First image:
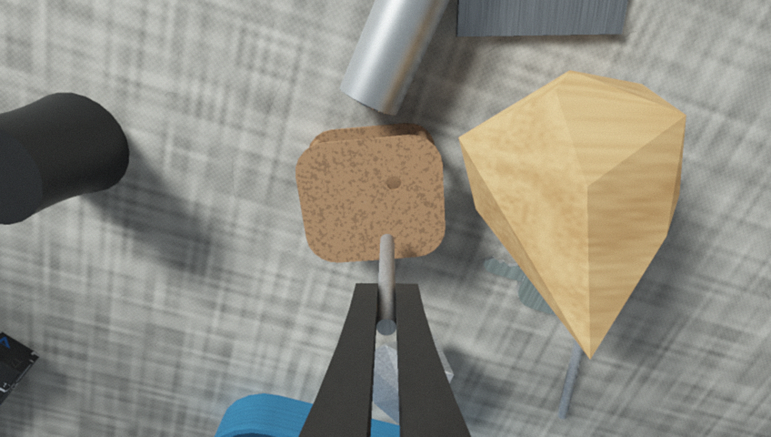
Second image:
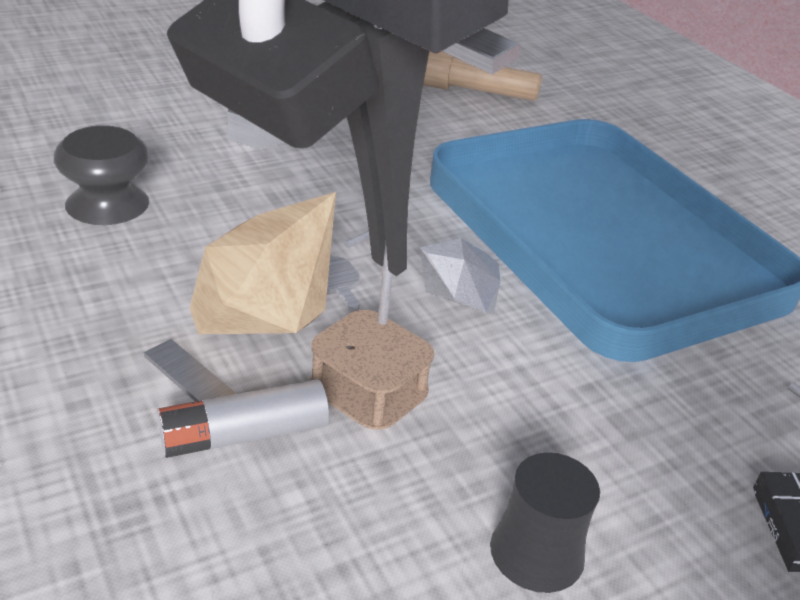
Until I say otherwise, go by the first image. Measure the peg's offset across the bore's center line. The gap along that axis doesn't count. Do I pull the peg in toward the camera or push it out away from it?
Pull it in toward the camera, 17.3 mm.

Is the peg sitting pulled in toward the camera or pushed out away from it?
Pushed out away from the camera, 17.3 mm.

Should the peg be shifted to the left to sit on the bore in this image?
No

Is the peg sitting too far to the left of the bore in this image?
Yes
